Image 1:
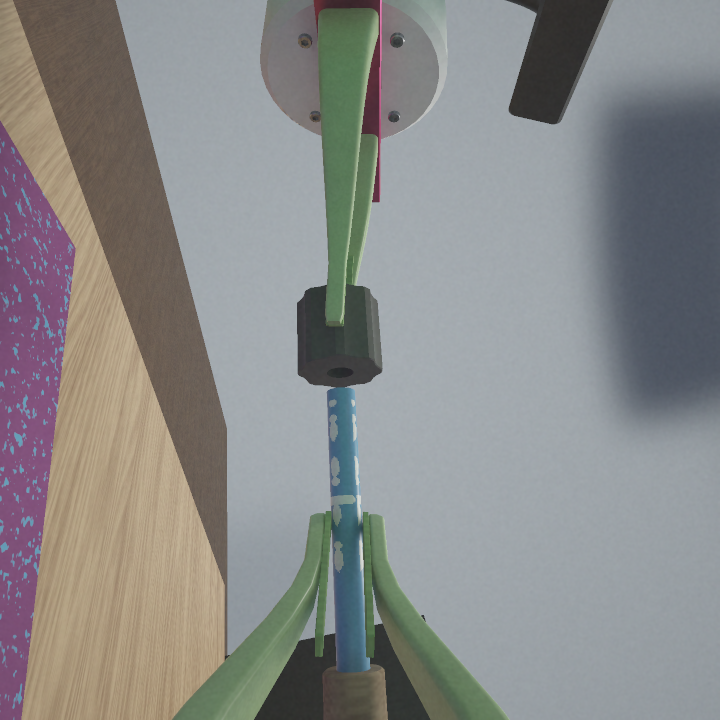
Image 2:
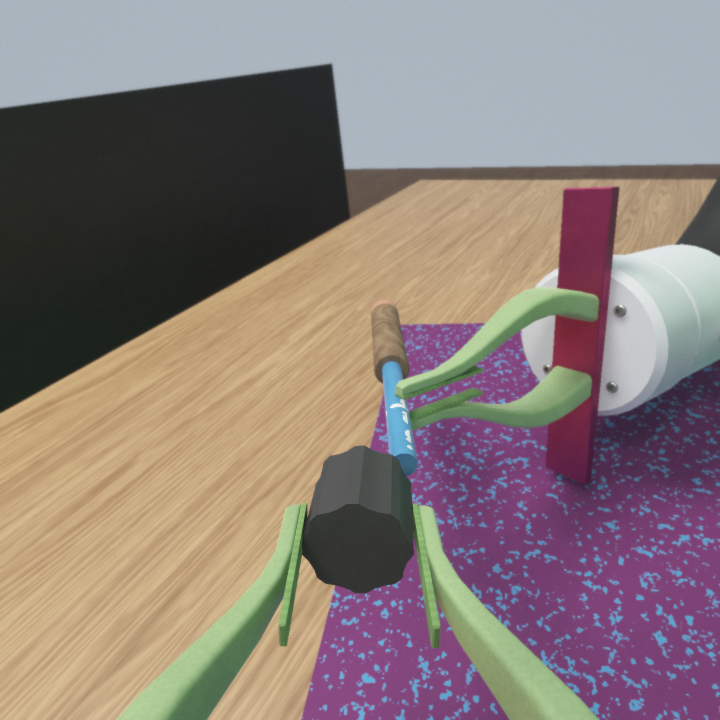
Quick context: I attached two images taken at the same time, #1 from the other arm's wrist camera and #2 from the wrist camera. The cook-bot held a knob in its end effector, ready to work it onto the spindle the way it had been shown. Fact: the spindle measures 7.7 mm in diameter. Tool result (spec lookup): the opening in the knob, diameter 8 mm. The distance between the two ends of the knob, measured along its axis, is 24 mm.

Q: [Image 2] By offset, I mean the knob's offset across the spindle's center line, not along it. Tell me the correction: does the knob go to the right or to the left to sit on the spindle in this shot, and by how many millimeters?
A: To the right, 11.4 millimeters

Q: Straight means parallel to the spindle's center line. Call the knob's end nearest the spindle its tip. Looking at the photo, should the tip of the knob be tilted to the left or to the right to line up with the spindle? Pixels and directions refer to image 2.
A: To the left.

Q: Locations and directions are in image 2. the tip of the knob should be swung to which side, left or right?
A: left
